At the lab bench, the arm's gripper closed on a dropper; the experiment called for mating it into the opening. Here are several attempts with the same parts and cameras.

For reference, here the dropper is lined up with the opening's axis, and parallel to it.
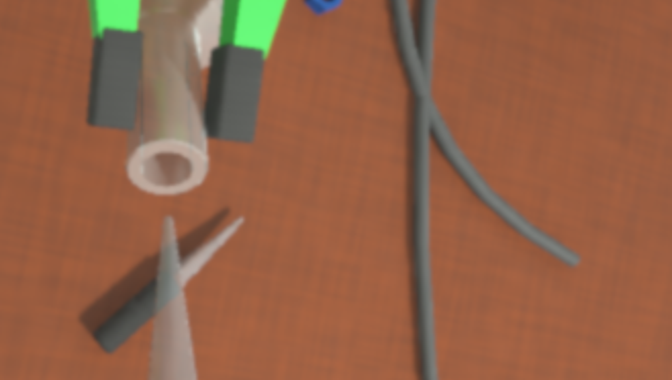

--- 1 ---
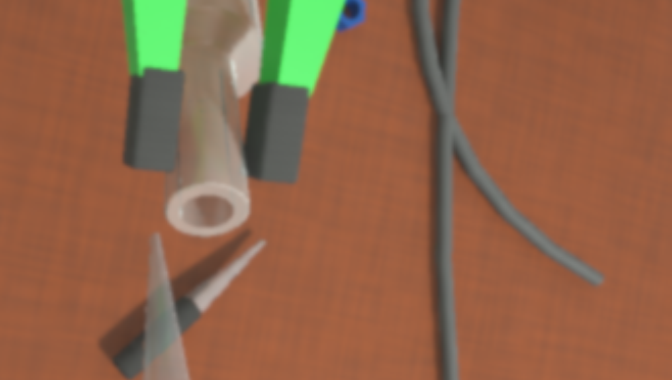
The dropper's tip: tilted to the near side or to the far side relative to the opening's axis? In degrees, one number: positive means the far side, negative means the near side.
6
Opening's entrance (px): x=207, y=212
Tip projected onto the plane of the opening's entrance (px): x=155, y=228

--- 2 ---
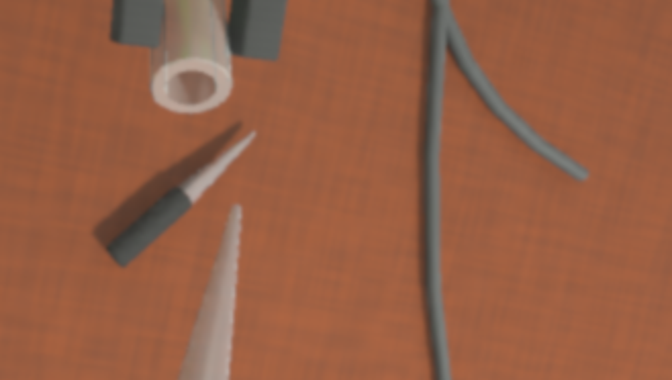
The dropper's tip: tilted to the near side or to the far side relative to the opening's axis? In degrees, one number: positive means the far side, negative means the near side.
2
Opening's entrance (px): x=190, y=88
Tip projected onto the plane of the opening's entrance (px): x=228, y=86
